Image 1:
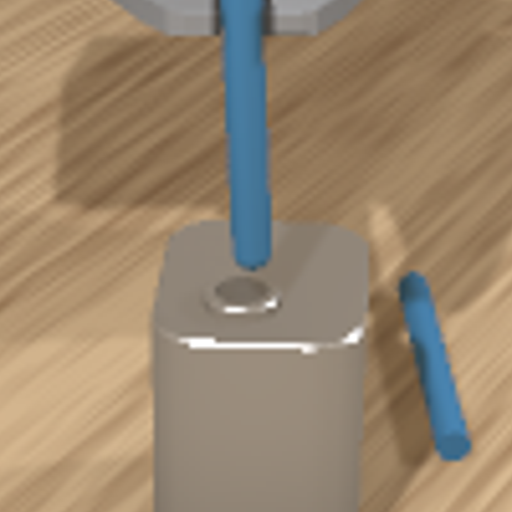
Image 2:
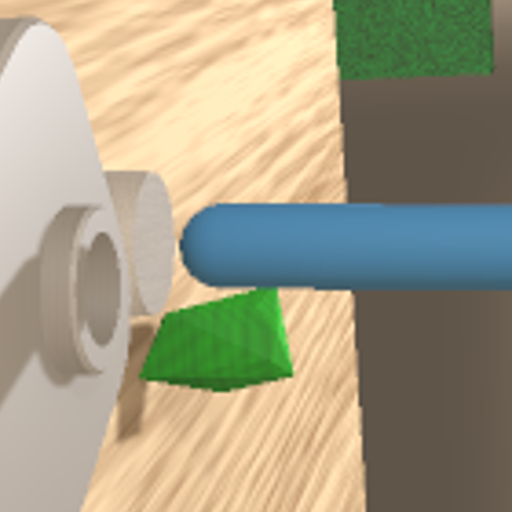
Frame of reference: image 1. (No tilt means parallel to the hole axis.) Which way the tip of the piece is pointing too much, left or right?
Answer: It points too much to the right.

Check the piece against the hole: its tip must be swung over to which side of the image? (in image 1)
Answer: Left

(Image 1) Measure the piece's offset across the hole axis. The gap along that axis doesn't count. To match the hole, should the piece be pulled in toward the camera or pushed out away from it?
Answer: Pushed out

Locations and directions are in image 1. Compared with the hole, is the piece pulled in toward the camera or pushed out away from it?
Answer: Pulled in

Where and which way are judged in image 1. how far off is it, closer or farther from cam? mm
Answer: closer, 2.9 mm

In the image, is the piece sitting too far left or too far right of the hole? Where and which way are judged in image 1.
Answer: Right
